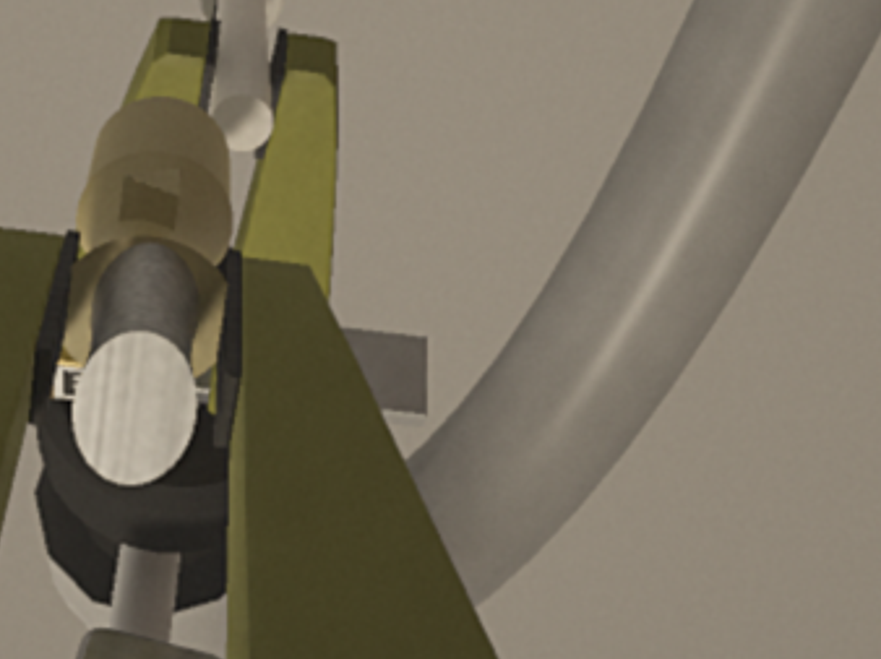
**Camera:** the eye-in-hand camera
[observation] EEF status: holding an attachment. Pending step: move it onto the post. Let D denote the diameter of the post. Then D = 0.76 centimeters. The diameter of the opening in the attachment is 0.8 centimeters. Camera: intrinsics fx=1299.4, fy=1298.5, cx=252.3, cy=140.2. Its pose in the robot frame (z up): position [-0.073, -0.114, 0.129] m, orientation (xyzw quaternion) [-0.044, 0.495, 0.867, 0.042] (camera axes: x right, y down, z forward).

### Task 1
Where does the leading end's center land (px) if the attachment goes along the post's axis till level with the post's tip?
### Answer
(166, 128)
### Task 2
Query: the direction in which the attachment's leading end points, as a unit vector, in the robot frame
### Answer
[0.03, 0.99, 0.11]
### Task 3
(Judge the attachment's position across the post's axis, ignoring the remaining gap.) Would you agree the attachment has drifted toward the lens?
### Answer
No
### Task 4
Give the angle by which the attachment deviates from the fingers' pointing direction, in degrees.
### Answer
1
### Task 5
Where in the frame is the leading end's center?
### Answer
(162, 158)
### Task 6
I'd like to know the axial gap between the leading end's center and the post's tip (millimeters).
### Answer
8.8
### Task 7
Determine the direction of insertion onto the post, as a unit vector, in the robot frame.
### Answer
[0.02, 0.99, 0.12]
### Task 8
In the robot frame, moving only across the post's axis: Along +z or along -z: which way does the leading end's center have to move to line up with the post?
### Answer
-z
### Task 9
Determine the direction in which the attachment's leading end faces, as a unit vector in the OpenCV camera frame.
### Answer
[-0.02, -0.41, 0.91]
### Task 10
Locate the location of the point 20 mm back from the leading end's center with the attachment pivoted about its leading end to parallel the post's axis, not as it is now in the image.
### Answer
(151, 238)
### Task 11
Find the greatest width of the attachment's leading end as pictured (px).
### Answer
136
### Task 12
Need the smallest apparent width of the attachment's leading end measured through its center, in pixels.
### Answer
122
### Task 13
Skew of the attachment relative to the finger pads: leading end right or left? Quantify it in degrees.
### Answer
1 degree left
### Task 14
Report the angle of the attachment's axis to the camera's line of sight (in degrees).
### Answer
25
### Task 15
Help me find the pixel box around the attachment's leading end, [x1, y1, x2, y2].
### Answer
[93, 95, 229, 218]
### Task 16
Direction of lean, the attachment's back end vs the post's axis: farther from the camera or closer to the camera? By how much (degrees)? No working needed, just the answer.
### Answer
0 degrees
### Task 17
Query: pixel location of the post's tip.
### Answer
(241, 123)
